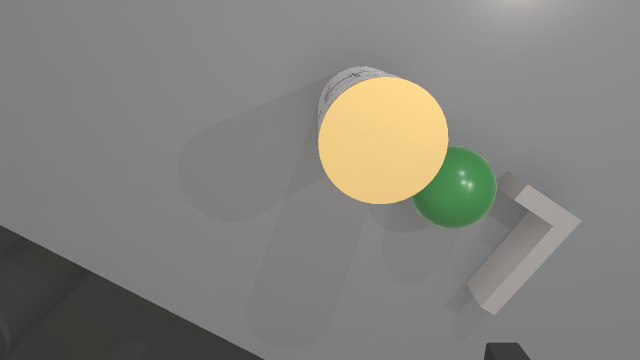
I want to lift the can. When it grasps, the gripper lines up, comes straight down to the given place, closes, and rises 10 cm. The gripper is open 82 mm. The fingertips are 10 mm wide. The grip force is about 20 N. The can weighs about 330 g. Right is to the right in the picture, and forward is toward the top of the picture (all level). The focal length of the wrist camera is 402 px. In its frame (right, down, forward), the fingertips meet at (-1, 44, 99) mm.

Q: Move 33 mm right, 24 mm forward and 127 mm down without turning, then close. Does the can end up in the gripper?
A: Yes.

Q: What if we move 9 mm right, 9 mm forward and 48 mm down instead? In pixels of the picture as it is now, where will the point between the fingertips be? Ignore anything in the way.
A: (343, 237)

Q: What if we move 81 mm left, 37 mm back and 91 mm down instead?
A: (151, 284)
